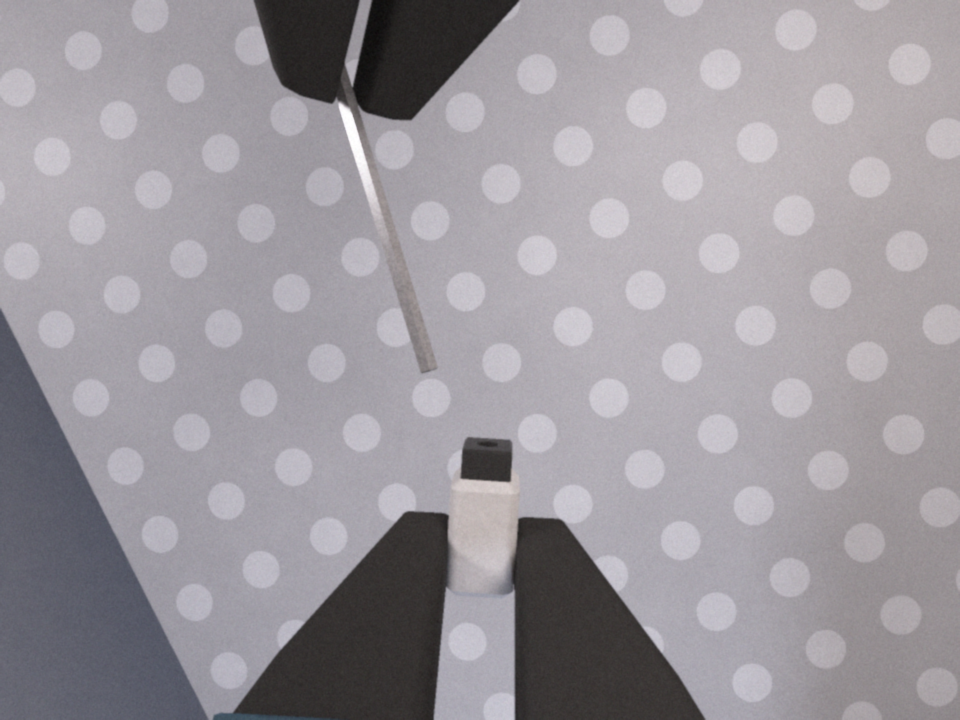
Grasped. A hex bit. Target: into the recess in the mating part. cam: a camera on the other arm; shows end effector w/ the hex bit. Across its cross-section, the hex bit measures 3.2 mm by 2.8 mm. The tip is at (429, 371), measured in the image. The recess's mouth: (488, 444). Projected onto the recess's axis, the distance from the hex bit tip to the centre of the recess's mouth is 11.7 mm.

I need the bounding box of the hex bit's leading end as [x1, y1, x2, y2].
[420, 368, 438, 374]

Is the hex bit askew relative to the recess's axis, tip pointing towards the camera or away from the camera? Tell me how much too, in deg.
8.8° towards

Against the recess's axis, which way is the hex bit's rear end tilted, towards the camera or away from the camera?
Away

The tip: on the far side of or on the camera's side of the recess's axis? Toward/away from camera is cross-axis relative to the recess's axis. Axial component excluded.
Camera's side

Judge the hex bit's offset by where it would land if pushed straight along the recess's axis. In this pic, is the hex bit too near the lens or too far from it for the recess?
Too near

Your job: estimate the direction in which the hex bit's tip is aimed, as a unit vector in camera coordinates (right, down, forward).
[0.29, 0.96, -0.01]

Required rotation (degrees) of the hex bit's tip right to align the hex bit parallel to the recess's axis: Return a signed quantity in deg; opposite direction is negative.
-20.0

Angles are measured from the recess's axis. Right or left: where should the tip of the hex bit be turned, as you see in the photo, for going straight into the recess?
left

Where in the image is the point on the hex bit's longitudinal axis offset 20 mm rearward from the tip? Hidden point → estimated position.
(391, 248)

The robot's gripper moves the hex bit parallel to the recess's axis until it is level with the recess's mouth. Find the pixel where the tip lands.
(426, 444)

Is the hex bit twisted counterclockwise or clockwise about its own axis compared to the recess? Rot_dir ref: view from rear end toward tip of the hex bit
Counterclockwise
